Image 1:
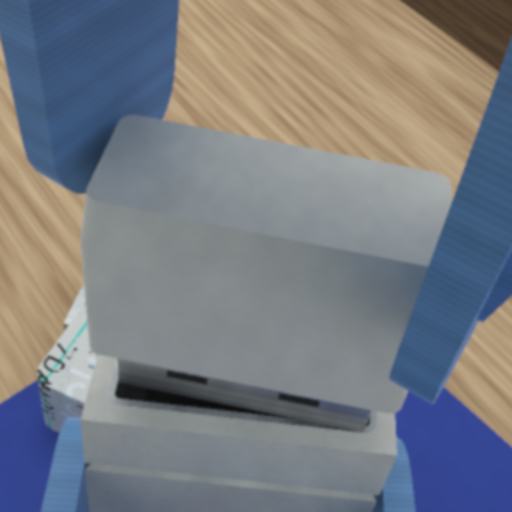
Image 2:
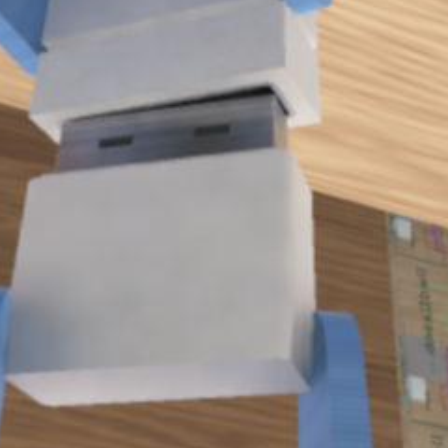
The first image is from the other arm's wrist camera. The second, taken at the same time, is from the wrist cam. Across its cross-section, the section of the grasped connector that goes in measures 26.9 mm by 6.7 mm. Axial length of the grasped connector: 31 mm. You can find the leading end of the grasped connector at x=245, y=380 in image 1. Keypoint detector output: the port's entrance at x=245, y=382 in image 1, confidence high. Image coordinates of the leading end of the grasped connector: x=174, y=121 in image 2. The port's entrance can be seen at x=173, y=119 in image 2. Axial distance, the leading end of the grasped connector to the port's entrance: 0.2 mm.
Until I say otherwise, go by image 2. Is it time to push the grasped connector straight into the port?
No. Roll the grasped connector 5.7 deg counterclockwise, as seen from its tail end. Then slide it straight in.
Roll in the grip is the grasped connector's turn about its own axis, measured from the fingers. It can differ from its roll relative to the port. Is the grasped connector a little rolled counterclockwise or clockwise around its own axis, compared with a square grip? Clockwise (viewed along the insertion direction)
counterclockwise
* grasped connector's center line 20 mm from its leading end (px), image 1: x=263, y=266
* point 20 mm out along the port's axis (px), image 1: x=264, y=266
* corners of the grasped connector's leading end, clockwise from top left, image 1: x=135, y=331, x=368, y=378, x=363, y=433, x=117, y=383
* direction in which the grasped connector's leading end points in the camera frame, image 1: [-0.11, 0.73, 0.68]
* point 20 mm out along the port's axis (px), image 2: x=163, y=280
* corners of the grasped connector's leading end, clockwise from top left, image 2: x=61, y=121, x=274, y=92, x=288, y=121, x=82, y=147
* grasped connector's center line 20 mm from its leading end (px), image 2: x=163, y=281
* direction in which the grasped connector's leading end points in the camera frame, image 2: [0.04, -0.77, 0.63]
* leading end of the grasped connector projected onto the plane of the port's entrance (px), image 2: x=174, y=119
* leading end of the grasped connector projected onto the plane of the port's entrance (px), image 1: x=245, y=382
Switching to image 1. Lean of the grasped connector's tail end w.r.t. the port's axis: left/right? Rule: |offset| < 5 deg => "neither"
neither
